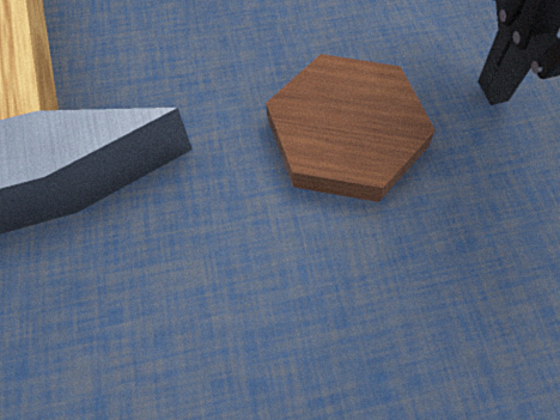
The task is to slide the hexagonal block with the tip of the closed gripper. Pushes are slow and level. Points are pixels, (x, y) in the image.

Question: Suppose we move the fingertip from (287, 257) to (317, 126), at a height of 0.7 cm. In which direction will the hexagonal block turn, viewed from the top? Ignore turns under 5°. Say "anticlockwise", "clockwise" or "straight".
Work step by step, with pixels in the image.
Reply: In the image, it goes mostly up.
The center of mass is at (348, 124).
The push's line passes left of the center of mass.
Pushing up, left of the center of mass, turns it clockwise.
Answer: clockwise
